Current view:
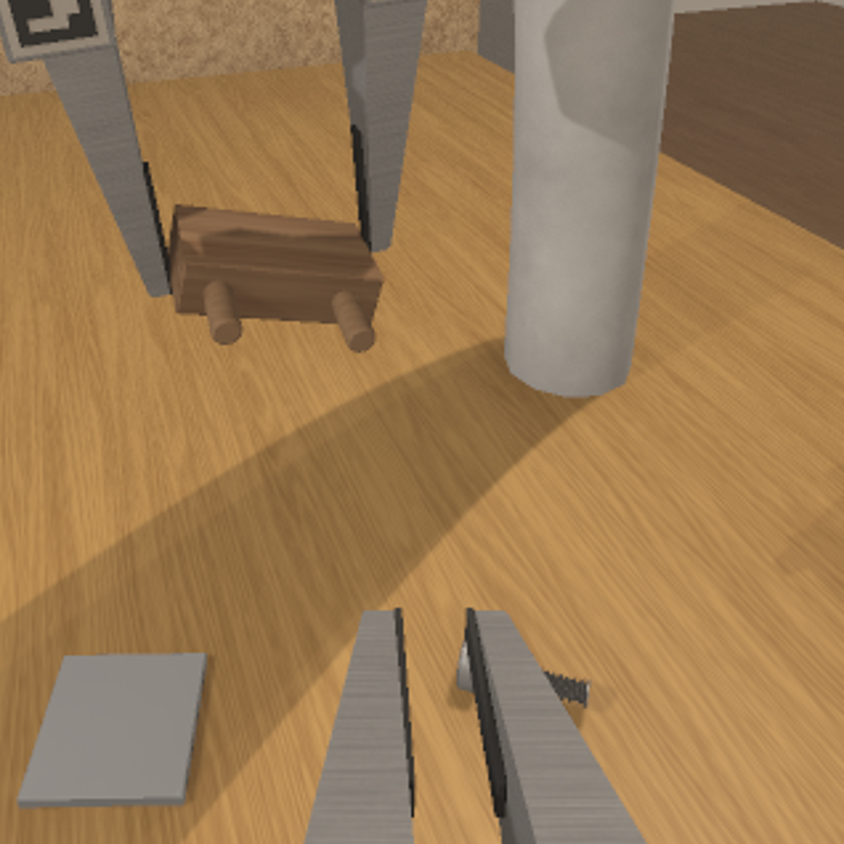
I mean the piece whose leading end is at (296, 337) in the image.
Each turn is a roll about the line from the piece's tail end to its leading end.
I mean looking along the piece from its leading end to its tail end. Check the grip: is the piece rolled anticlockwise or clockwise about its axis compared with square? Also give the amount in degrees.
clockwise, 18°
